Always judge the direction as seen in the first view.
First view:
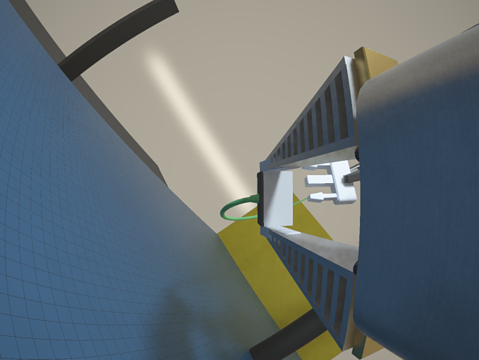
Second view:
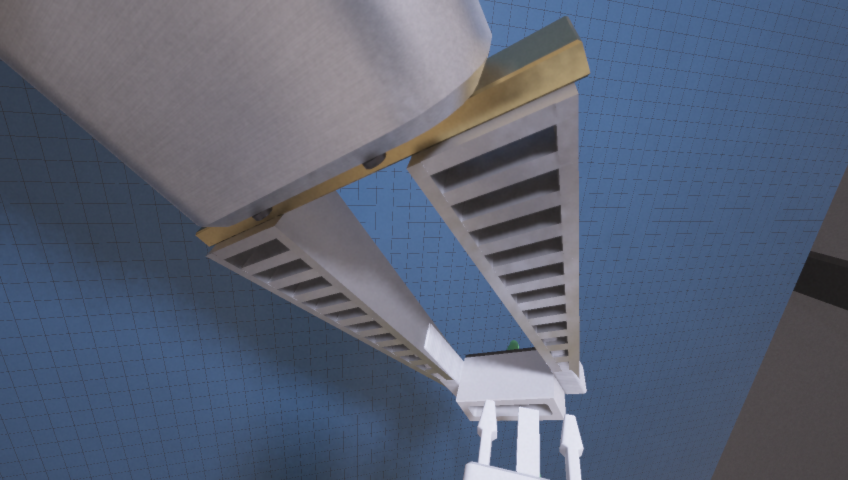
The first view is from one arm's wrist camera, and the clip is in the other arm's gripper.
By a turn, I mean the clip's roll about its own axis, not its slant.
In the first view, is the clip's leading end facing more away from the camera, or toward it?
toward
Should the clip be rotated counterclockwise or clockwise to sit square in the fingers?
clockwise
